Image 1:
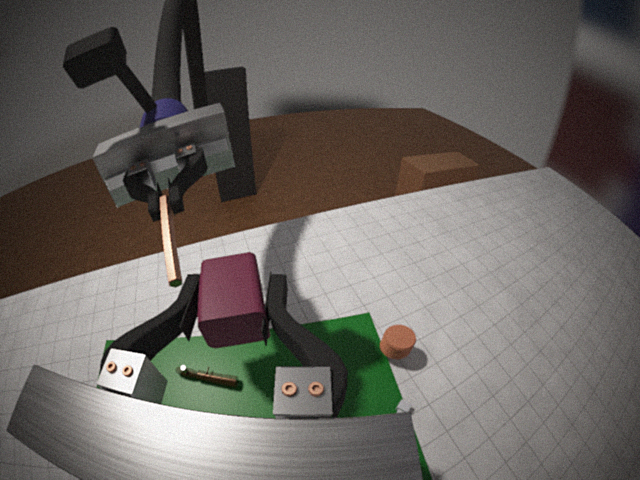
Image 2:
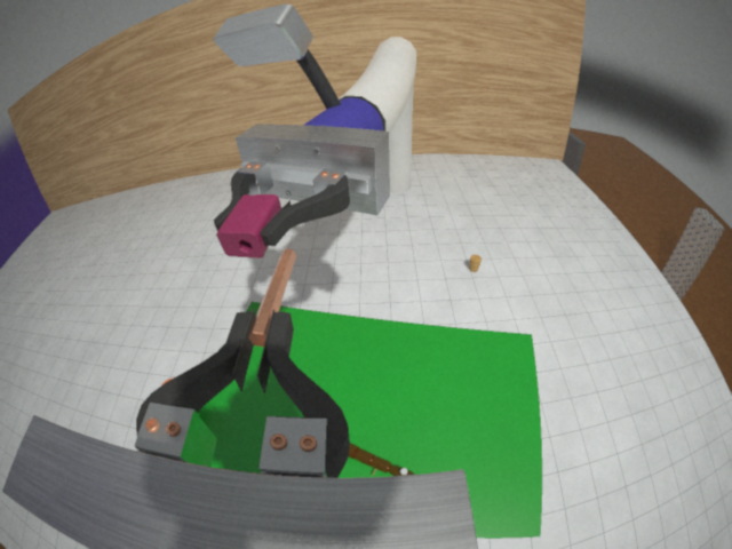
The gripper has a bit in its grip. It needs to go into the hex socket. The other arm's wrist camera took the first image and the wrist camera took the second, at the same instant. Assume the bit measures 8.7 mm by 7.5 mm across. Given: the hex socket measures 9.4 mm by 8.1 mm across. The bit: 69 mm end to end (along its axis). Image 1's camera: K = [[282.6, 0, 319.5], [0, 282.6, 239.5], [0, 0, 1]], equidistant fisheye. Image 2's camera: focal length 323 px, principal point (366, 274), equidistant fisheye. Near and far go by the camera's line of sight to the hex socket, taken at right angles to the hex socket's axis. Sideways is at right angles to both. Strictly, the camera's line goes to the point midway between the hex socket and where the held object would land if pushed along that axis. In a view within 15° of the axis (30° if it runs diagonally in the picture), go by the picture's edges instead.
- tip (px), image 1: (175, 283)
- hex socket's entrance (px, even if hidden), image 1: (224, 272)
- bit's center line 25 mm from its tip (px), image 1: (170, 247)
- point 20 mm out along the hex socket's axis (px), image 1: (224, 248)
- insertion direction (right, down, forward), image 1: [0.27, 0.58, -0.77]
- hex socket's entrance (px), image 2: (244, 246)
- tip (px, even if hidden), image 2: (289, 254)
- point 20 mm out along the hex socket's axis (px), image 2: (231, 271)
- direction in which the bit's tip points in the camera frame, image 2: [-0.02, -0.53, 0.85]
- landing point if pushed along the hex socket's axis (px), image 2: (289, 252)
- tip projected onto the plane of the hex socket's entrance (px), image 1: (175, 285)
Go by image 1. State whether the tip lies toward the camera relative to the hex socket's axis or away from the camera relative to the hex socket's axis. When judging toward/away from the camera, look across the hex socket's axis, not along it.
away
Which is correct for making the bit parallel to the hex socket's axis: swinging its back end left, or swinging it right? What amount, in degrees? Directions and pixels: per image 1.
15° right
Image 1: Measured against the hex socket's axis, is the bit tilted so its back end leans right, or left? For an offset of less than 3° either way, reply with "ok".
left
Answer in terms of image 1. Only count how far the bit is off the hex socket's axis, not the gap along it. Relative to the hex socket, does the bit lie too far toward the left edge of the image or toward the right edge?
It lies too far toward the left edge.
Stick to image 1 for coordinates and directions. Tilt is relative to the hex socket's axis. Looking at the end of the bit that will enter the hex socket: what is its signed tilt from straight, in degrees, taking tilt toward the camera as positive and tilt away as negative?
-11°
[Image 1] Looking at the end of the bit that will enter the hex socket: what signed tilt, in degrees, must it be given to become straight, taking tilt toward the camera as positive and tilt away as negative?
11°
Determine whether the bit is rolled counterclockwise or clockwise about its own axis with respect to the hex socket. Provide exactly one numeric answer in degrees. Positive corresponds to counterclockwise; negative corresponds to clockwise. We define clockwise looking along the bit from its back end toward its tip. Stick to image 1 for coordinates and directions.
20
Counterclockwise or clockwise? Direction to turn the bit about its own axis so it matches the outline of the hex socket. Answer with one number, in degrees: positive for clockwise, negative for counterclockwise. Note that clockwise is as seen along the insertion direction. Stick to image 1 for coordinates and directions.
20
